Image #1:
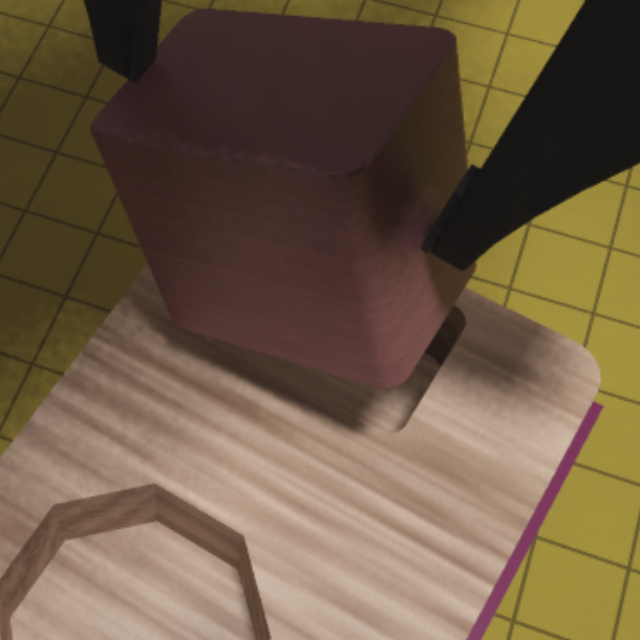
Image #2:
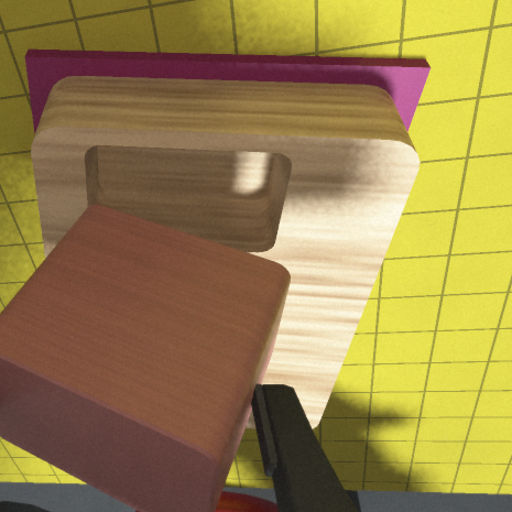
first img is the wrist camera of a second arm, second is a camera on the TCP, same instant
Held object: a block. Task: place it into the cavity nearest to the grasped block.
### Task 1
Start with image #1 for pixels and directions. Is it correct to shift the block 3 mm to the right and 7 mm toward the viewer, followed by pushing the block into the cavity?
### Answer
No. That move goes the wrong way. Tilt the block's rear end 19° to the right and 8° toward the viewer, pivoting on its leading end. Move the block 3 mm to the right and 7 mm away from the viewer. Then slide it straight in.
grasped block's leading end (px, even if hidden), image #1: (318, 292)
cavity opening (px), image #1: (325, 319)
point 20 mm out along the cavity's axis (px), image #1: (339, 264)
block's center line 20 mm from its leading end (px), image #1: (297, 213)
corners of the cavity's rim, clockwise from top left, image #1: (261, 209), (473, 314), (396, 441), (178, 323)
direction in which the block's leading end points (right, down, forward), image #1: [0.32, 0.57, 0.76]
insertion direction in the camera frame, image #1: [0.04, 0.40, 0.91]
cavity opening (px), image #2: (183, 201)
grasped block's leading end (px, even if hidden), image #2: (179, 280)
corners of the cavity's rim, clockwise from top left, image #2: (83, 144), (294, 153), (273, 253), (89, 241)
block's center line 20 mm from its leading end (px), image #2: (144, 341)
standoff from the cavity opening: 20 mm
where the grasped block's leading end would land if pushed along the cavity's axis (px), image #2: (180, 223)
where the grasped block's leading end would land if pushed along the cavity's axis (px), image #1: (305, 346)
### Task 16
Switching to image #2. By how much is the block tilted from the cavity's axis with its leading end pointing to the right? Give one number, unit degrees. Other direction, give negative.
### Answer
+21
